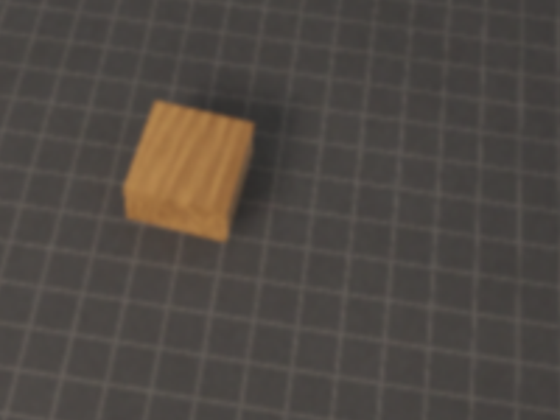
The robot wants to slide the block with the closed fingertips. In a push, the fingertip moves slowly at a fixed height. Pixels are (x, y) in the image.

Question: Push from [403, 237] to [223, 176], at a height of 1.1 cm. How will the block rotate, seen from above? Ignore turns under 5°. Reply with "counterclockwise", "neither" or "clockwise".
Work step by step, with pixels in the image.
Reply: In the image, it goes mostly left.
The center of mass is at [190, 170].
The push's line passes through the center of mass.
Pushing left, through the center of mass, slides it with almost no turn.
Answer: neither
